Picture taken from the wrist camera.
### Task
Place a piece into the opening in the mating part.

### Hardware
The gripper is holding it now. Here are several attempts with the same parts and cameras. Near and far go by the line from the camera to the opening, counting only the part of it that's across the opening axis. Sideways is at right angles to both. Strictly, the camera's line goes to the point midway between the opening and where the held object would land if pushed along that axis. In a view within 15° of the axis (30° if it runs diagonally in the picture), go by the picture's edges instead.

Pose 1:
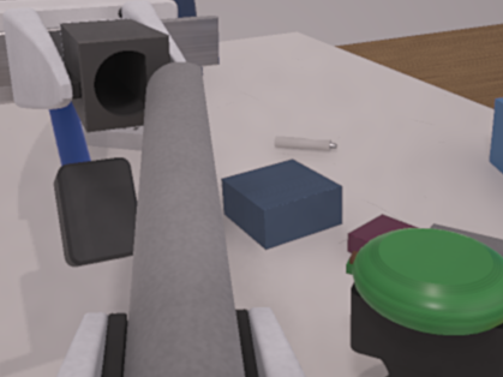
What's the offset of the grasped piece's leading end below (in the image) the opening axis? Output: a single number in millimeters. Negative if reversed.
1.2
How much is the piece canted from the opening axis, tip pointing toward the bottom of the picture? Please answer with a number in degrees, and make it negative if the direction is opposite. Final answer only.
-12
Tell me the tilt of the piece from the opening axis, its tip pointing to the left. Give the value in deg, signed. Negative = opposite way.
-15
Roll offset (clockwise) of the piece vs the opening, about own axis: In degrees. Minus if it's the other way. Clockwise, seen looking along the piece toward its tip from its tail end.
2
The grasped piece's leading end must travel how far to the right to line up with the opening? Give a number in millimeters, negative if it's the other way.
-11.5
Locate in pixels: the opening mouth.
(128, 84)
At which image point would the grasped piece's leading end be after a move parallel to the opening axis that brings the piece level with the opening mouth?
(171, 86)
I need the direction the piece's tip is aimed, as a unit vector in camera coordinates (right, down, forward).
[-0.04, -0.49, 0.87]

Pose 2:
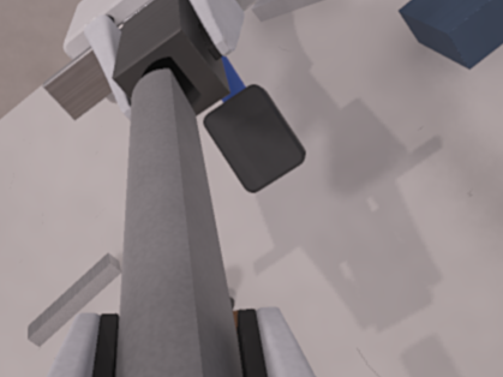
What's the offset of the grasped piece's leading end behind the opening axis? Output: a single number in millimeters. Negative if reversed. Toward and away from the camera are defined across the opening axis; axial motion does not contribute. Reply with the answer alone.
-2.2
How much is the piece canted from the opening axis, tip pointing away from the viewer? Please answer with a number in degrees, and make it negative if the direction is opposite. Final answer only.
1
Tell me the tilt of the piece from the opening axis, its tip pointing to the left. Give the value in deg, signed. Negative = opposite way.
2
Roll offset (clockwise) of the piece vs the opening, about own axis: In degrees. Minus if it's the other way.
9
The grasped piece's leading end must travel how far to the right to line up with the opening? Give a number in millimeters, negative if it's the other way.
1.6
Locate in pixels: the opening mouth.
(171, 86)
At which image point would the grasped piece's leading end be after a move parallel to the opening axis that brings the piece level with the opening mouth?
(165, 79)
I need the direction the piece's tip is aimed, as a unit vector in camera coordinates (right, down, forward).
[-0.08, -0.46, 0.88]

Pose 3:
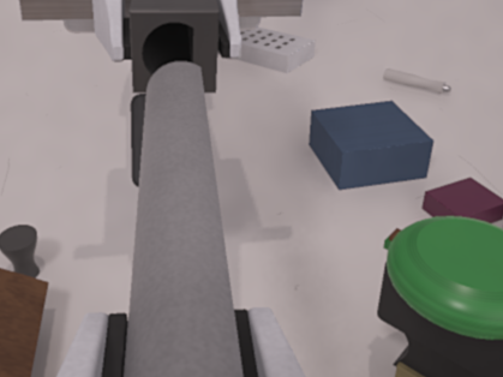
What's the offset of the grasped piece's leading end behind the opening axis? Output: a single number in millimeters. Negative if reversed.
4.7
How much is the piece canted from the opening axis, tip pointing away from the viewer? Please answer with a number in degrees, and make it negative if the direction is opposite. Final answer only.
0
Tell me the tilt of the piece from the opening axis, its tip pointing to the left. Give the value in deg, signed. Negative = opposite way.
0
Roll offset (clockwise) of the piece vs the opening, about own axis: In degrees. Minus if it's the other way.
-1
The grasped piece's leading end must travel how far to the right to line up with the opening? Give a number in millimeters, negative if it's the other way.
-1.2
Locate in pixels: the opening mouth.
(174, 53)
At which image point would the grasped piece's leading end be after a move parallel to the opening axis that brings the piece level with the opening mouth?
(179, 70)
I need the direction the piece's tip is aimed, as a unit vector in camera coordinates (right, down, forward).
[-0.04, -0.49, 0.87]

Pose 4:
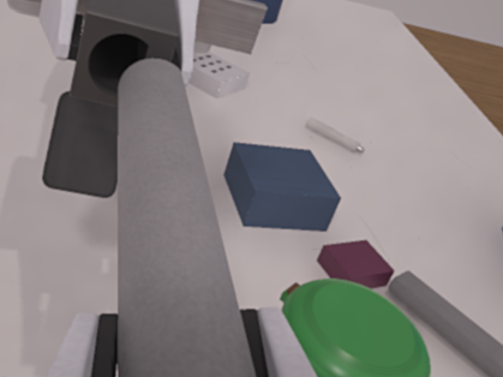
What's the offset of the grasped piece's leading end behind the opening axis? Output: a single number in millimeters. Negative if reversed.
2.9
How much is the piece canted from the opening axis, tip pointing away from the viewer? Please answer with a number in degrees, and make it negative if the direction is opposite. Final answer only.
0
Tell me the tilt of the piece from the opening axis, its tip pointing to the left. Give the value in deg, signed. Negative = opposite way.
3
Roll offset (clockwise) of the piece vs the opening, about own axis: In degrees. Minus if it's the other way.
4
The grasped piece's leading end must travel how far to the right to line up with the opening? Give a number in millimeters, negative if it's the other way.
-7.7
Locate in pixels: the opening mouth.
(122, 66)
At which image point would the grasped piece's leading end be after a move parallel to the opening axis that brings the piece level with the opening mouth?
(152, 79)
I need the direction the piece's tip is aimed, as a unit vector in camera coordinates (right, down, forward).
[-0.11, -0.50, 0.86]

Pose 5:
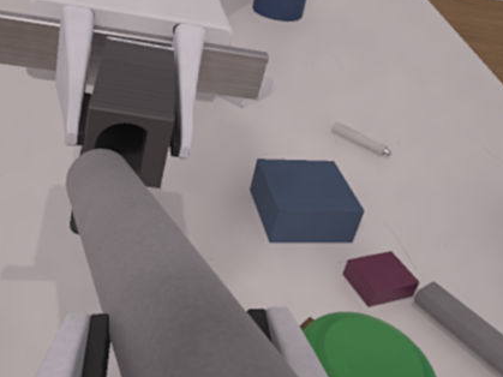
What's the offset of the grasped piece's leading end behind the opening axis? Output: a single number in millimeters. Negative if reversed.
1.8
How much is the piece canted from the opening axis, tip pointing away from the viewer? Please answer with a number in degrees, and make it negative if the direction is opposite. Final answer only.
22
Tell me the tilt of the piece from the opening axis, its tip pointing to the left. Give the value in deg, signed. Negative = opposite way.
11
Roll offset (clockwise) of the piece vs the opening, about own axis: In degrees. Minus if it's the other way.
1
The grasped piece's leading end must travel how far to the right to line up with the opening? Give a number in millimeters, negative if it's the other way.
5.6
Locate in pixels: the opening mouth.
(126, 150)
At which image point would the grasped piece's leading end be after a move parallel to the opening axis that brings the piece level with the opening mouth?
(104, 152)
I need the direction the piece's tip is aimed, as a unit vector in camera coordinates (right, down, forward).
[-0.29, -0.19, 0.94]

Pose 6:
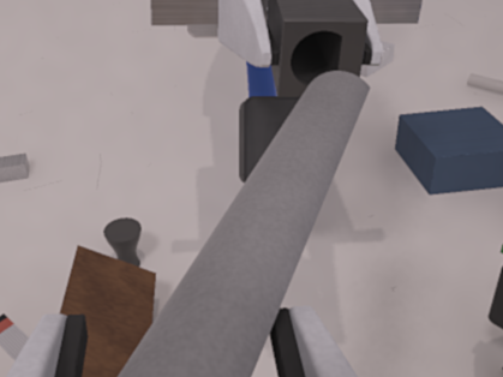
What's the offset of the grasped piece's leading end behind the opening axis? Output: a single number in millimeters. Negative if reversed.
0.0
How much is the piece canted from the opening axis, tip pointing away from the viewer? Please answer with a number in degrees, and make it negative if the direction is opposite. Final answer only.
10
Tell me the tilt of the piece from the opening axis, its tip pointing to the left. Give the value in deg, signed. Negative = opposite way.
-19
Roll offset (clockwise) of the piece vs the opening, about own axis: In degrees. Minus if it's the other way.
15
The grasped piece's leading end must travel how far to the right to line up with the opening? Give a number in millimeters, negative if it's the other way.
0.1
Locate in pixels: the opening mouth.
(321, 60)
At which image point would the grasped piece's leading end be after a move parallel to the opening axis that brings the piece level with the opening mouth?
(321, 60)
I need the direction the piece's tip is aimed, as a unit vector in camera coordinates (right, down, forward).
[0.40, -0.44, 0.80]
